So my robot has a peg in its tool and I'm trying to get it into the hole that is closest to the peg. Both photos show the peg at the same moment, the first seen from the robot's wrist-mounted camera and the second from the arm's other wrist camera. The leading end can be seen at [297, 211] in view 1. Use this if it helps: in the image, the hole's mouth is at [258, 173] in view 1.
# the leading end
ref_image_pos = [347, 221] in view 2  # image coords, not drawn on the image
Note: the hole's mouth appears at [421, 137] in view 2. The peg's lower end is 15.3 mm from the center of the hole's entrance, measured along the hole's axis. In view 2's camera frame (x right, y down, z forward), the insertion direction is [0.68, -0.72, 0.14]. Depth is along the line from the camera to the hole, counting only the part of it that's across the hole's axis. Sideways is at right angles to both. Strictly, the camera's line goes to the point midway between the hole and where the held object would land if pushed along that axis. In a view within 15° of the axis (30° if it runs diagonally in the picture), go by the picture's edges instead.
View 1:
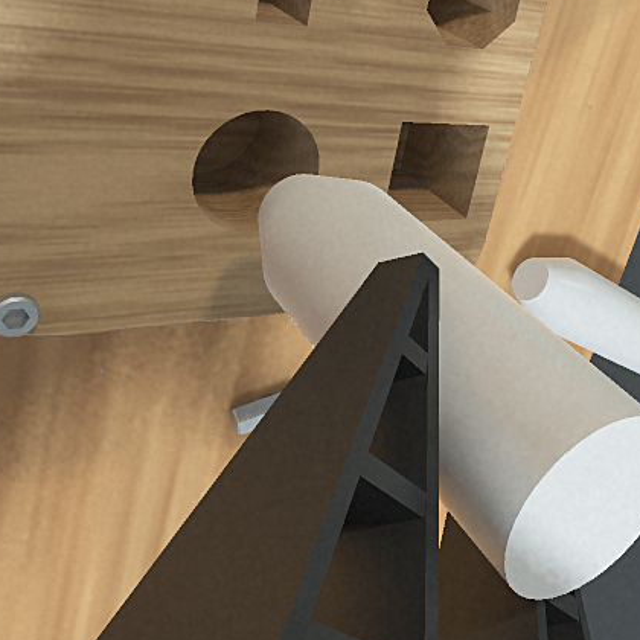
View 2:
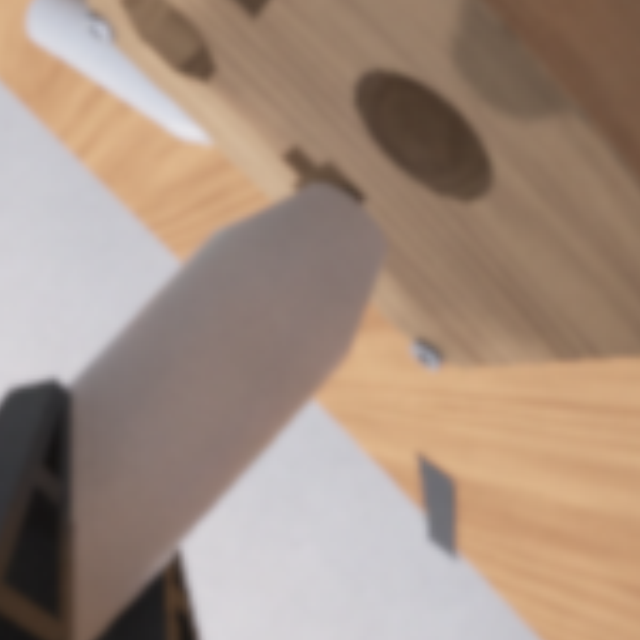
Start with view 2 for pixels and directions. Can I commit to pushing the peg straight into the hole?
Yes. It's lined up and straight, so guide it straight in.
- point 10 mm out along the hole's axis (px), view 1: [283, 197]
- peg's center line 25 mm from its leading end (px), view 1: [375, 290]
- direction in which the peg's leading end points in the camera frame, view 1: [-0.57, -0.42, 0.71]
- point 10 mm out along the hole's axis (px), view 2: [374, 190]
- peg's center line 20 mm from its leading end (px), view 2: [237, 341]
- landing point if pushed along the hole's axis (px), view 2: [421, 137]
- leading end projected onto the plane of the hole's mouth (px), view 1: [258, 172]
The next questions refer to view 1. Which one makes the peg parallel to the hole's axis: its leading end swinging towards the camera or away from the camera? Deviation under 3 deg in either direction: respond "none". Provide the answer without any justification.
none
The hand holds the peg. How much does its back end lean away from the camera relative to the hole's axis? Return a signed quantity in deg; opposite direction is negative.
0
